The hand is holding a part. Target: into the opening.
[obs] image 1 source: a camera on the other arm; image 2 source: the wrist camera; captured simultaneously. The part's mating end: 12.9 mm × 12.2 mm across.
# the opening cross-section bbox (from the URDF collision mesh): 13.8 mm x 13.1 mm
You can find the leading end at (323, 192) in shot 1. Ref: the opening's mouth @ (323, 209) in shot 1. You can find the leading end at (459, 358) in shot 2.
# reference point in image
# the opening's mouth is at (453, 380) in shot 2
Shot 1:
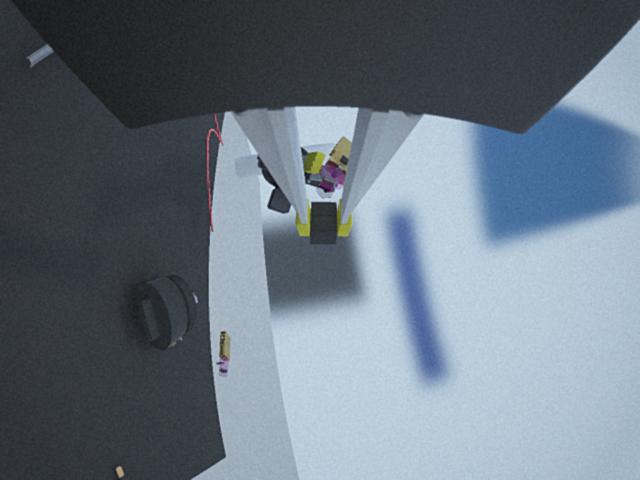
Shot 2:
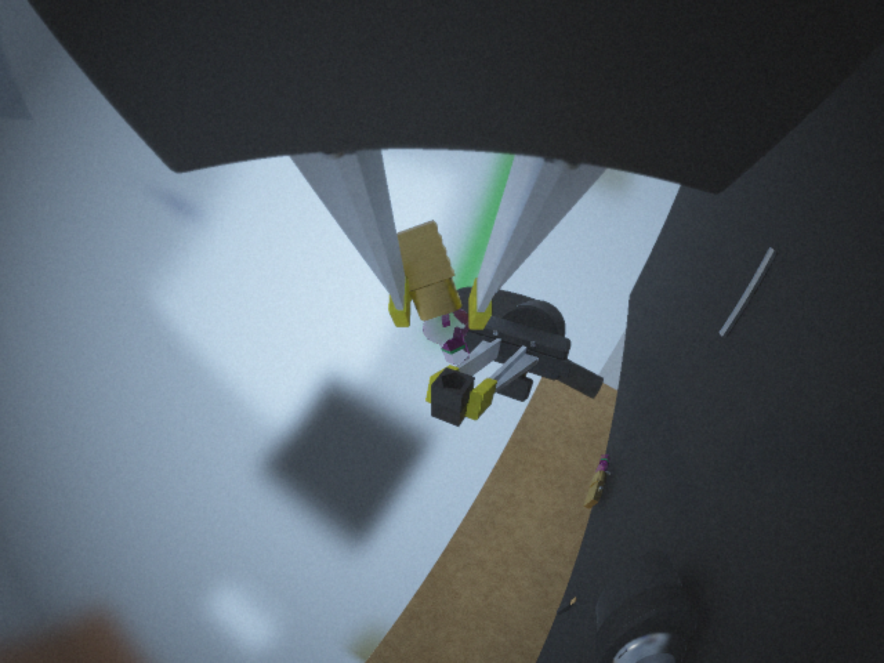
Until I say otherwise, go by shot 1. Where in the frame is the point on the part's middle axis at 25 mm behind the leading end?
(335, 173)
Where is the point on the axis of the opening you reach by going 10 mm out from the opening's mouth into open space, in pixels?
(323, 198)
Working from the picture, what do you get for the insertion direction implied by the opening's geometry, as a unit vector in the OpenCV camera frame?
[0.00, 0.85, -0.53]
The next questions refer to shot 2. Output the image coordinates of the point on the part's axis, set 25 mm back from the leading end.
(442, 316)
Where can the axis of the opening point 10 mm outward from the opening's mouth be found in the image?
(454, 365)
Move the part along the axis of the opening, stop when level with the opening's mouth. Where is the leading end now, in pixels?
(457, 375)
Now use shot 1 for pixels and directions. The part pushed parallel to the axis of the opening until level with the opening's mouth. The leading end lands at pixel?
(323, 205)
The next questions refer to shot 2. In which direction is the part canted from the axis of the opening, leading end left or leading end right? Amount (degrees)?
22° right
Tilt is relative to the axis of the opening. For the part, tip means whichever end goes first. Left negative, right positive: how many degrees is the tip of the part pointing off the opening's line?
22°
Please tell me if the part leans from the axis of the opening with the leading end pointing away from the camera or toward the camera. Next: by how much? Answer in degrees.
4° toward
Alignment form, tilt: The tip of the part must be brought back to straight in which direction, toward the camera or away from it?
The tip must be brought back 4° away from the camera.
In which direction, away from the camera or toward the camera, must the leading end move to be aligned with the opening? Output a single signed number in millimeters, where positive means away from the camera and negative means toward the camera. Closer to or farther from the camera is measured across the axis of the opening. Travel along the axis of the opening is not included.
-4.3
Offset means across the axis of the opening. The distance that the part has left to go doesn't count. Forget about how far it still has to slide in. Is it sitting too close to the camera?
No
